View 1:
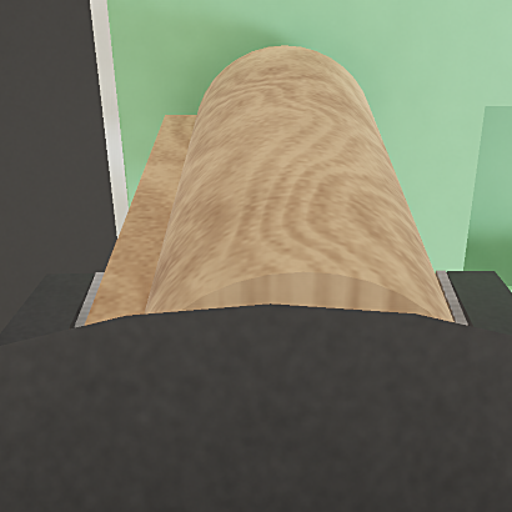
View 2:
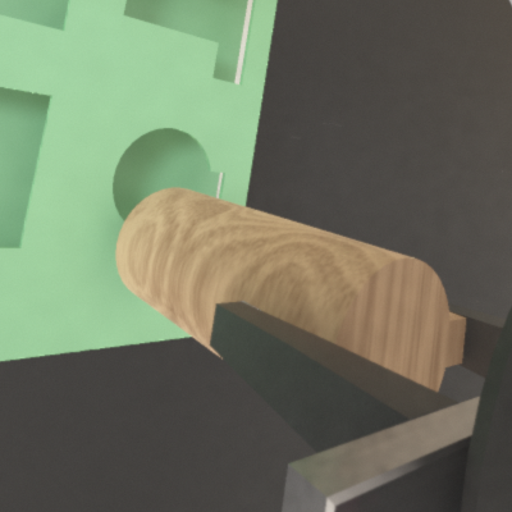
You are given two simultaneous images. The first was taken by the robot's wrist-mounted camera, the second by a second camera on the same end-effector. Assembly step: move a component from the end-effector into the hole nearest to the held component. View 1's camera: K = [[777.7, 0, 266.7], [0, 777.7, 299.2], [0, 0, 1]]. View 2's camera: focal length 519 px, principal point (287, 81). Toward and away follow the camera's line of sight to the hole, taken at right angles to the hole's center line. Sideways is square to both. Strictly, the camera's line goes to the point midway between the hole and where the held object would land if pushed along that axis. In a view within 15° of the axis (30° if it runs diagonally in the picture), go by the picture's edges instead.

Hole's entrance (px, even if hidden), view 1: (287, 205)
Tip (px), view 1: (283, 136)
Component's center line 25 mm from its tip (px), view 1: (286, 185)
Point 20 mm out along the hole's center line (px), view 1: (289, 246)
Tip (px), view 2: (169, 243)
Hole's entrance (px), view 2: (164, 181)
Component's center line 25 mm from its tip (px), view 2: (212, 264)
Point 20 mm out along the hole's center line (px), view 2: (196, 190)
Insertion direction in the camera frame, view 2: [-0.64, 0.01, 0.77]
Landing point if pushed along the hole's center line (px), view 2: (157, 237)
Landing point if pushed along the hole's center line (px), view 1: (283, 123)

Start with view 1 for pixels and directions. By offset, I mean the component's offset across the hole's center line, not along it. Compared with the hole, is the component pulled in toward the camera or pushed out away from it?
Pulled in

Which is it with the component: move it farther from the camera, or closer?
Move it farther from the camera, 17.9 mm.

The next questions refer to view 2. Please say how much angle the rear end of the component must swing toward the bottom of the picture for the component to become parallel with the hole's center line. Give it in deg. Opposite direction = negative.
0
